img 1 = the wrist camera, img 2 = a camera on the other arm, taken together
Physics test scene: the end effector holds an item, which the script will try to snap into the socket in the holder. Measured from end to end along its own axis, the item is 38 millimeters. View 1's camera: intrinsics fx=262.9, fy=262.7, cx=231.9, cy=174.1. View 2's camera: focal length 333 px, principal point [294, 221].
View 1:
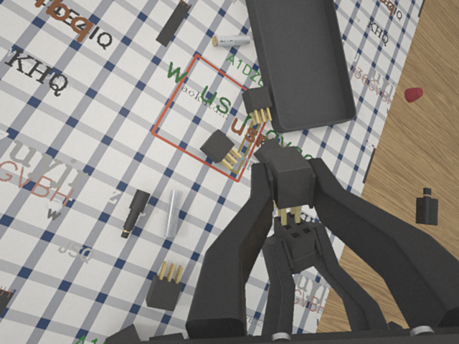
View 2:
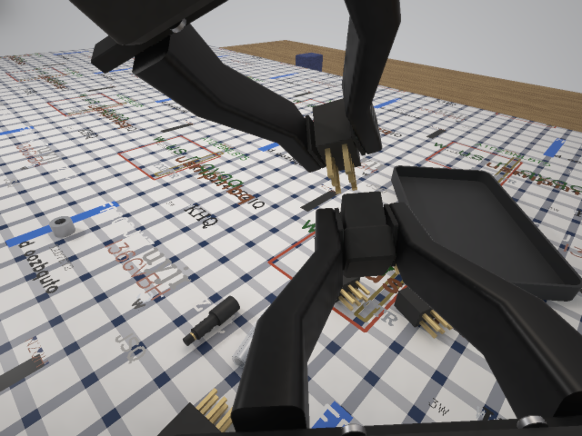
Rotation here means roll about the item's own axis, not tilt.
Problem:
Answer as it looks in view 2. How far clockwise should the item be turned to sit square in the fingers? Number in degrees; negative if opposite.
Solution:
-7.7
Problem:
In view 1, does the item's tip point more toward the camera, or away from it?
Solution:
away
